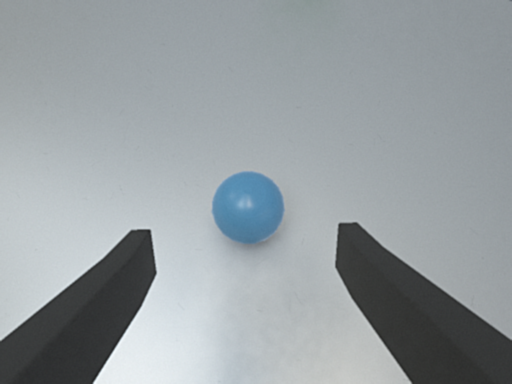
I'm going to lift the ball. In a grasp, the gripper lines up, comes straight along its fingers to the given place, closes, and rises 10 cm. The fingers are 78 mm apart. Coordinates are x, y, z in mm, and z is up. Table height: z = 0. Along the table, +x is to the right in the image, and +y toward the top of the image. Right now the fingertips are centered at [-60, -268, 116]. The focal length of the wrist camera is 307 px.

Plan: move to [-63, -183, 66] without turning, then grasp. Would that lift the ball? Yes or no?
No

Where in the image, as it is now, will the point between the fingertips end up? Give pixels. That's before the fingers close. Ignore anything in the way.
[244, 149]

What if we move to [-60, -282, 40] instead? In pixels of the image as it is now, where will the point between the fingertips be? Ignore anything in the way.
[246, 304]

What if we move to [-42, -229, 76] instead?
[277, 203]

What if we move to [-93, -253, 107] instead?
[178, 221]
